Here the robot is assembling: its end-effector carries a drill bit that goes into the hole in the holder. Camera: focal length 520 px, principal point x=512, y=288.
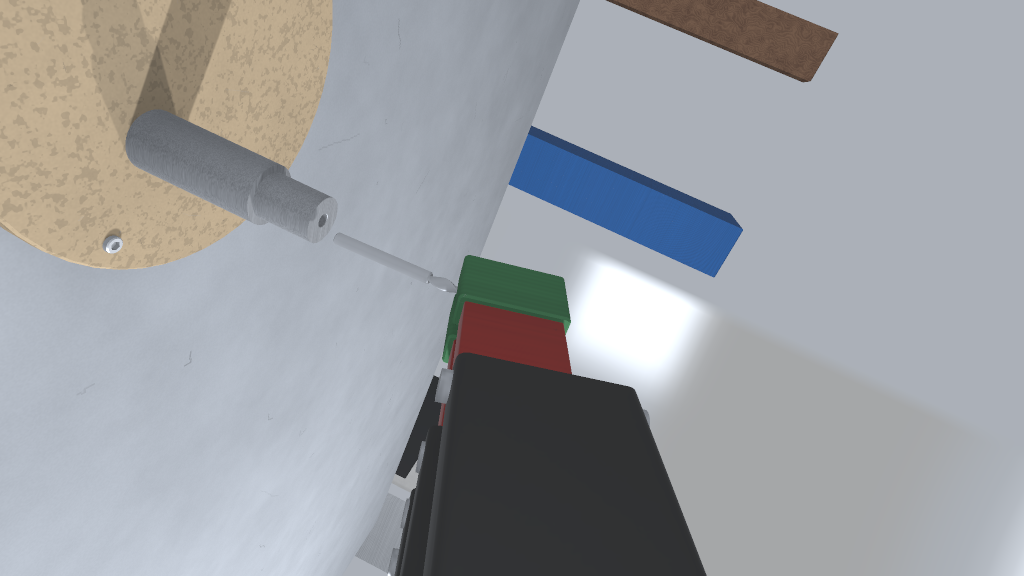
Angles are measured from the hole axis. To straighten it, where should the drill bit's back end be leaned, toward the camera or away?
It should be leaned away from the camera.

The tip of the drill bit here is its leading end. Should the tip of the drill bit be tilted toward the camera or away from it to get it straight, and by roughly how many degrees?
Toward the camera, 3°

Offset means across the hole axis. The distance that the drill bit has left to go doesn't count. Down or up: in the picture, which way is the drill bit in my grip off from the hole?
down

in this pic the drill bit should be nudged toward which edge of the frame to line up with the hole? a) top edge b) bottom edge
a

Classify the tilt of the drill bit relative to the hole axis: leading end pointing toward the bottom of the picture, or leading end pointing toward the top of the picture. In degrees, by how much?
2 degrees down

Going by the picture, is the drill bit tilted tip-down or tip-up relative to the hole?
tip-down

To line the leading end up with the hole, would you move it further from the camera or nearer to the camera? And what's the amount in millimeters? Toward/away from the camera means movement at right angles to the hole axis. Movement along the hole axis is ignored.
2 mm further

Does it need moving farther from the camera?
Yes.

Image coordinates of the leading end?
x=336, y=237

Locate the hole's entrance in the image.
x=323, y=220

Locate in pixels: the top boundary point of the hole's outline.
x=326, y=214

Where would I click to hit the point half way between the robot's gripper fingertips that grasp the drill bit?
x=505, y=297

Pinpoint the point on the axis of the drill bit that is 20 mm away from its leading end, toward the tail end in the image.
x=405, y=267

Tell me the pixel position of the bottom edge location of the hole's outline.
x=319, y=226

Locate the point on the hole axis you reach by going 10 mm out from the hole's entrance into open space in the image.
x=356, y=236

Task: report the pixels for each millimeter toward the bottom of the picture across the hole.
3.8

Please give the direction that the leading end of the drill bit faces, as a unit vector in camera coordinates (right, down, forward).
[-0.91, -0.39, 0.13]

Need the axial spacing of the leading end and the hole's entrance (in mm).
6

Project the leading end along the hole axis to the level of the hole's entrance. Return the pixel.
x=314, y=227
